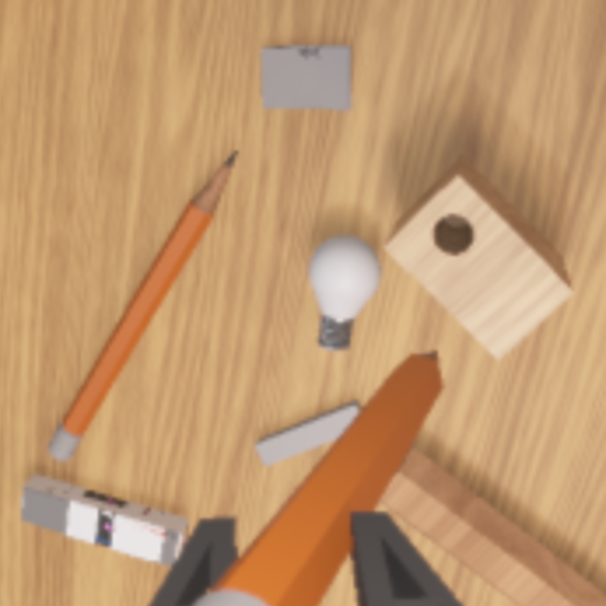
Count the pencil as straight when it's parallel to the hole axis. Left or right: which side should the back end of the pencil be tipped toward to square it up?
Right
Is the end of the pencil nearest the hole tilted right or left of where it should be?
right
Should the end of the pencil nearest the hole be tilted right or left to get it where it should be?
left
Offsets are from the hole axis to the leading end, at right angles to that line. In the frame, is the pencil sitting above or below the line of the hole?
Below
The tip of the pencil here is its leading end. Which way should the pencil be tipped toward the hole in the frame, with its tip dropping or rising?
rising
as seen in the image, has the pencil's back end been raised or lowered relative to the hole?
it's been raised.
